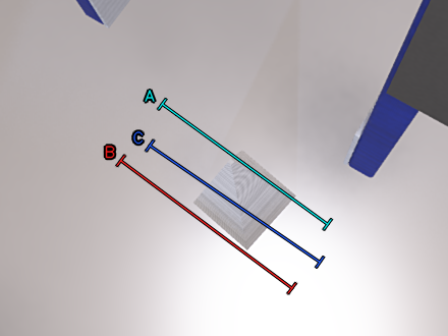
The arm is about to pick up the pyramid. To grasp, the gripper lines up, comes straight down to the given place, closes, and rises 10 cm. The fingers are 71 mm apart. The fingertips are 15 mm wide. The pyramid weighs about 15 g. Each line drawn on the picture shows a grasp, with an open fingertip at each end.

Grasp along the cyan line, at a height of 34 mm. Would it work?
Yes.
